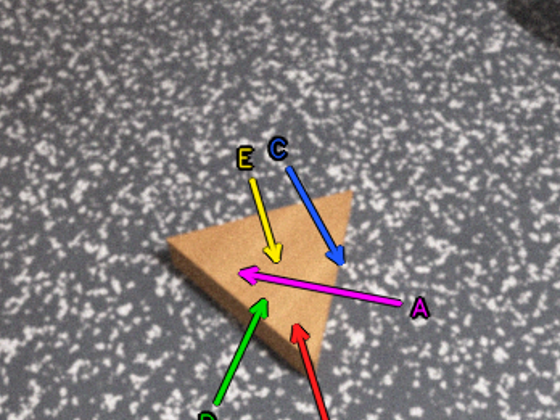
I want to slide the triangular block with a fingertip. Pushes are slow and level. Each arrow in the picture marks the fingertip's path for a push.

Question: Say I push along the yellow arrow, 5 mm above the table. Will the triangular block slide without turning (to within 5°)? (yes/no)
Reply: yes

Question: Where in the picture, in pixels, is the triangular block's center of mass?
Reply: (278, 271)
